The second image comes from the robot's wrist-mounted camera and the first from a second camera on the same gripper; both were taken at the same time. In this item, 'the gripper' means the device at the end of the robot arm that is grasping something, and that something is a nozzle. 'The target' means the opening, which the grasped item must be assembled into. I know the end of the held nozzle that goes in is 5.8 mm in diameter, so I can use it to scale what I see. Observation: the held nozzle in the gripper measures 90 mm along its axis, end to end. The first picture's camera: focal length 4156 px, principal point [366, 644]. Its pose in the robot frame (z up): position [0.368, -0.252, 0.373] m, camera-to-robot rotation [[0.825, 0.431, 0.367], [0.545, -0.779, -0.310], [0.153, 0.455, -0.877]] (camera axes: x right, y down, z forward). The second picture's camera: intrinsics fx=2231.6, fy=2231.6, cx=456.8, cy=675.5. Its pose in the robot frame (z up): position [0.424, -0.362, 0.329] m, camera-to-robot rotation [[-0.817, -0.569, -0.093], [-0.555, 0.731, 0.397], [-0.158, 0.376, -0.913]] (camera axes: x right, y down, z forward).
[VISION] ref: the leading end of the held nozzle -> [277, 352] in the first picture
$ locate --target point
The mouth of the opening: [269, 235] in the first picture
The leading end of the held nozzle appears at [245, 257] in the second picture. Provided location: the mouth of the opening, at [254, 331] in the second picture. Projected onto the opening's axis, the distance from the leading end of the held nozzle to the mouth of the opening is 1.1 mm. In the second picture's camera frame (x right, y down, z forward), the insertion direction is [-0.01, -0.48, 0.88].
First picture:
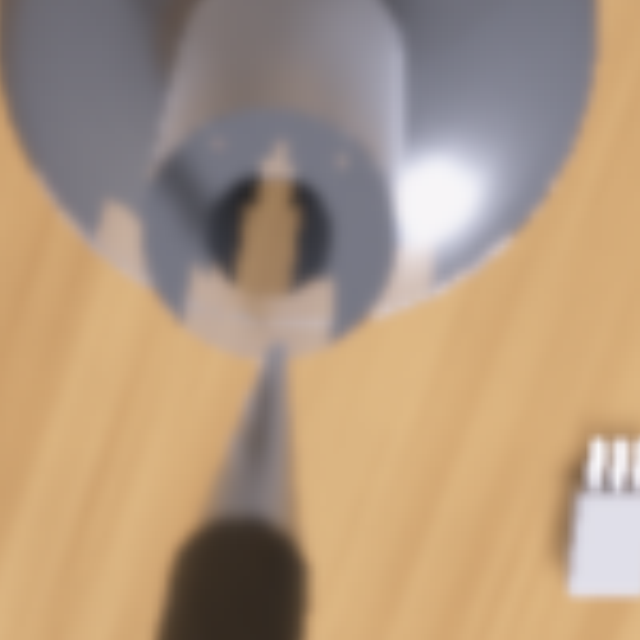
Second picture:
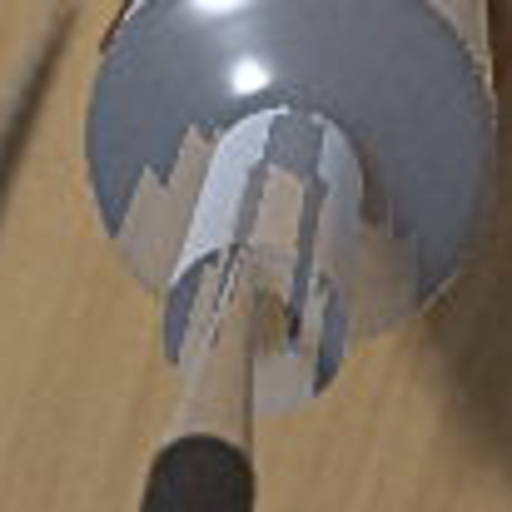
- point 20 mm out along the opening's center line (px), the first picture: [255, 346]
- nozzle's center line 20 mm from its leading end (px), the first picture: [259, 461]
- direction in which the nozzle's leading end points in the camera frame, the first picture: [0.02, -0.33, 0.94]
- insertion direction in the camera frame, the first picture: [0.01, -0.36, 0.93]
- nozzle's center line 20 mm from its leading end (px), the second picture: [225, 362]
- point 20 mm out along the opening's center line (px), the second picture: [232, 434]
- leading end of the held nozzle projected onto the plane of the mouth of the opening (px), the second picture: [246, 252]
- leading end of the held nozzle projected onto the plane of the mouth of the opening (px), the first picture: [278, 346]
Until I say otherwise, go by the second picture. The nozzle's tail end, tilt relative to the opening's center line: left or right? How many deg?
1° right
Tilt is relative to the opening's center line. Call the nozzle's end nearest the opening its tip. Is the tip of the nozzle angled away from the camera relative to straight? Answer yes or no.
no
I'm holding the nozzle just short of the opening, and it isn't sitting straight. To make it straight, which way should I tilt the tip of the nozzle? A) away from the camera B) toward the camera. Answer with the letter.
A
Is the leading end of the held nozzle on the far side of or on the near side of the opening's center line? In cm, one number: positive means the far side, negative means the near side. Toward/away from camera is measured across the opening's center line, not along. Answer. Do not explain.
-0.58
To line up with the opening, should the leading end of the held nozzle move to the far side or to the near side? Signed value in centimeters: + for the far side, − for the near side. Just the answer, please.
0.58
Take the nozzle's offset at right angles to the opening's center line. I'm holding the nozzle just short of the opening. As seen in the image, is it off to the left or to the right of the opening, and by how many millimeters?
To the left, 1.9 mm
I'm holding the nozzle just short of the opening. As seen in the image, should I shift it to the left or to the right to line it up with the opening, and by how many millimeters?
To the right, 1.9 mm
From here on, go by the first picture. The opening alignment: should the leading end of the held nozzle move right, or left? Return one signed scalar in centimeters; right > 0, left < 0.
-0.11
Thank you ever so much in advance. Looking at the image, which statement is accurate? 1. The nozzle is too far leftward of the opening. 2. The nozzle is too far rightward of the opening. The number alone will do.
2
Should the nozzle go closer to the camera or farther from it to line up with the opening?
Closer
